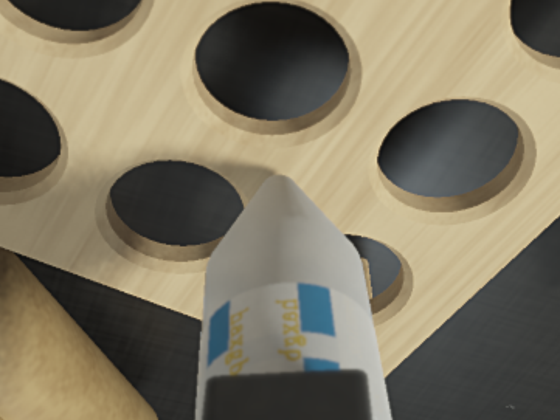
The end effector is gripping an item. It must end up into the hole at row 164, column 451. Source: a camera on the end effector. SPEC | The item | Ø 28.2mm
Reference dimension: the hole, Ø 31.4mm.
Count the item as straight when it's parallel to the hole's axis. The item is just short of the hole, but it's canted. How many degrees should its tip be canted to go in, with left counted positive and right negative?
-3°
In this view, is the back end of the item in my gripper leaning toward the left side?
No
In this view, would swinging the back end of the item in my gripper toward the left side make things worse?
No
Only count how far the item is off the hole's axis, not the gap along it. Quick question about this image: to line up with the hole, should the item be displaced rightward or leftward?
It should be displaced rightward.
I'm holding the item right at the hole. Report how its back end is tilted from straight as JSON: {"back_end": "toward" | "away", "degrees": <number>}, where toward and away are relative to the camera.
{"back_end": "toward", "degrees": 2}
